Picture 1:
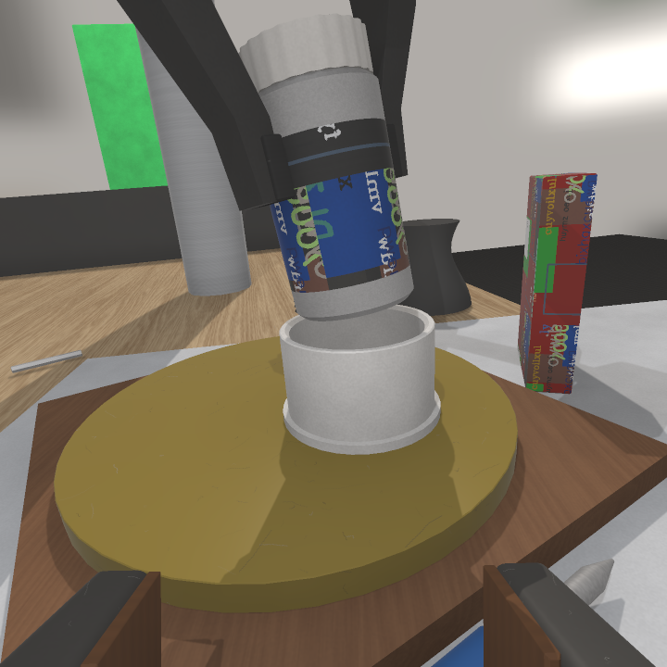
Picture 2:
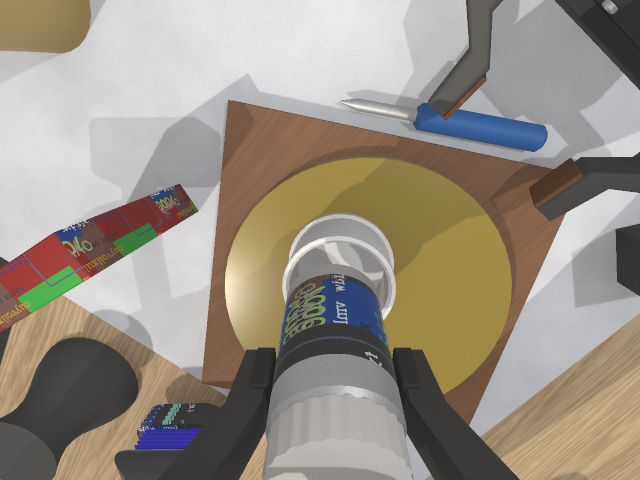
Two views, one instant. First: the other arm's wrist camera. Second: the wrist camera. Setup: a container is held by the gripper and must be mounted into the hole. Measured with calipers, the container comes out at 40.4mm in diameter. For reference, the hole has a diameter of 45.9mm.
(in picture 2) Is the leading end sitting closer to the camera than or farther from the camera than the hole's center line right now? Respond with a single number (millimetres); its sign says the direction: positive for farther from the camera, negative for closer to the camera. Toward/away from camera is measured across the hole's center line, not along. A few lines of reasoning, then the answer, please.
Picture 2: leading end at (332, 300), hole at (338, 290)
Picture 1: leading end at (355, 303), hole at (355, 323)
Let g be the gap along the axis, d the offset away from picture 2's camera, and s the offset to the right in picture 2
s ≈ -2.2 mm
In picture 2 it looks 4.7 mm out along the axis: 0.45 g + 0.89 d + 0.01 s = 4.7
In picture 1 it looks 6.7 mm out along the axis: 0.95 g + 0.24 d - 0.2 s = 6.7
Solving: g = 6.0 mm, d = 2.3 mm
Answer: 2.3
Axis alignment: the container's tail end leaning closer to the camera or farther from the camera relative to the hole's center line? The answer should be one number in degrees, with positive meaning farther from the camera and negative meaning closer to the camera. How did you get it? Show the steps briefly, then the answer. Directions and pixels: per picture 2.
If it were straight, the container would be seen about 29° from end-on
It's seen about 36° from end-on
Its tail end leans 36 - 29 = 7° farther from the camera, so its leading end points closer to the camera
Answer: 7
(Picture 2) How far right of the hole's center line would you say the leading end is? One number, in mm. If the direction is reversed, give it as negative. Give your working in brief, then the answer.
Leading end at (332, 300), hole at (338, 290)
Gap along the axis ≈ 5.9 mm
Pushed straight in, it lands at (333, 294)
Its miss has a component of 4.9 px left
Scale that way ≈ 2.18 px/mm
Offset = 4.9 / 2.18 = 2.2 mm
Answer: -2.2
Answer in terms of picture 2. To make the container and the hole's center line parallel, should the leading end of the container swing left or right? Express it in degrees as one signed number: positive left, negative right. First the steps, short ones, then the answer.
Leading end at (332, 300)
50 mm back along its center line: (335, 393)
If it were straight, that would be at (323, 377)
The difference has a component of 13.4 px right
At about 3.14 px/mm, that's 13.4 / 3.14 = 4.3 mm
Its tail end leans asin(4.3 / 50) = 5° that way, so its leading end points left
Answer: -5
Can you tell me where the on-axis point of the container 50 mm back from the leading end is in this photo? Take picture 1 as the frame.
(322, 149)
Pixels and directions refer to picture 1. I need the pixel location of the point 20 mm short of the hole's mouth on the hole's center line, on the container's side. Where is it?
(352, 264)
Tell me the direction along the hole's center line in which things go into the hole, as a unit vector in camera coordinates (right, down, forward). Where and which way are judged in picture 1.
[0.07, 0.94, 0.33]
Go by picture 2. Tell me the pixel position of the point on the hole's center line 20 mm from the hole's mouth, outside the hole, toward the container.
(336, 312)
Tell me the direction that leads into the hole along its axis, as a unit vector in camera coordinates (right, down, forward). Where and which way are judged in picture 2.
[0.08, -0.35, 0.94]
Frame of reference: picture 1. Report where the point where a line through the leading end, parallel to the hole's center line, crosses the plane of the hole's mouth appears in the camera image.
(356, 320)
